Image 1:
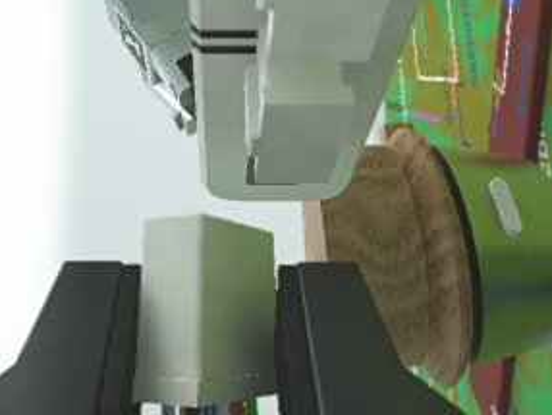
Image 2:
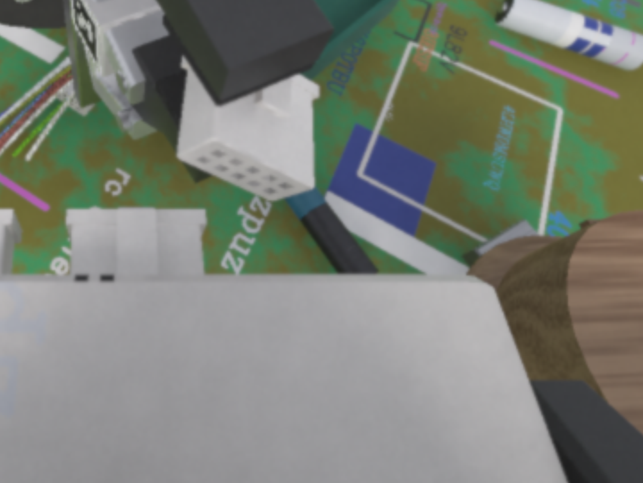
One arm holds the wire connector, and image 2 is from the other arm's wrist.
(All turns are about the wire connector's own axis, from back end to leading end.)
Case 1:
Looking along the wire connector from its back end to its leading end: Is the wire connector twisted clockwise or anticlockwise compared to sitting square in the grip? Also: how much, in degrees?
31° anticlockwise

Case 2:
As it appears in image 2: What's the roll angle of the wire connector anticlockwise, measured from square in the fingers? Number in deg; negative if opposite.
-31
